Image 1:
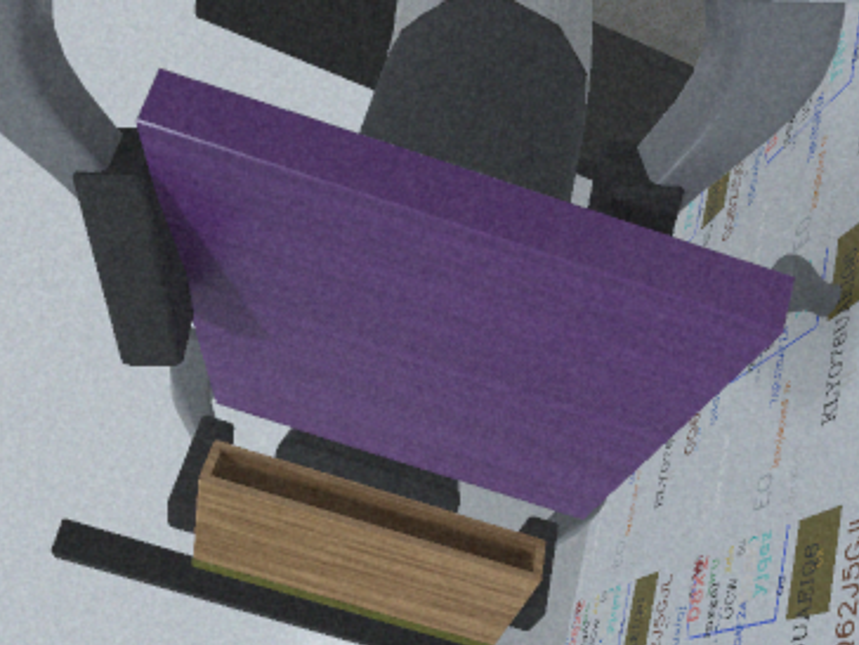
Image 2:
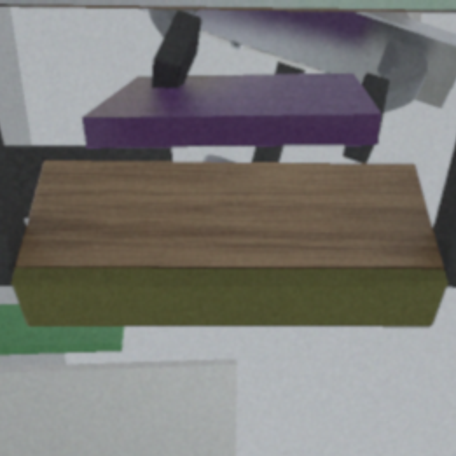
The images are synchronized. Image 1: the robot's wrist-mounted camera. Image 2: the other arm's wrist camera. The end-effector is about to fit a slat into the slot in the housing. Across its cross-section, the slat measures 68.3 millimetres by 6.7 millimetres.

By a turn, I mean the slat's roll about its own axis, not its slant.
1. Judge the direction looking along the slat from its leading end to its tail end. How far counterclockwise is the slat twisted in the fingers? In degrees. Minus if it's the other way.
+17

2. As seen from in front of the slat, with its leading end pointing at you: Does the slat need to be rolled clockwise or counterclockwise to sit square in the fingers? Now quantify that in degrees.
clockwise, 17°

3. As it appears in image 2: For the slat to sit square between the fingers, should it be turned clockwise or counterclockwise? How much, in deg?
clockwise, 17°
